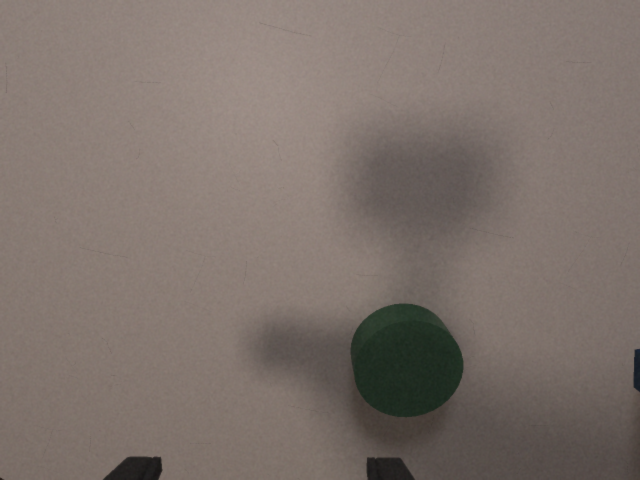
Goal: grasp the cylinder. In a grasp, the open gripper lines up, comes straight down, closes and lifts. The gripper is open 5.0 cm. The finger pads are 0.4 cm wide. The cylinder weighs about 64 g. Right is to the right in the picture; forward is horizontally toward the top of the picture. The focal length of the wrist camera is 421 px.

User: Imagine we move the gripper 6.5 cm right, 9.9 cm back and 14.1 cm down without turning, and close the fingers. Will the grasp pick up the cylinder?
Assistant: No.
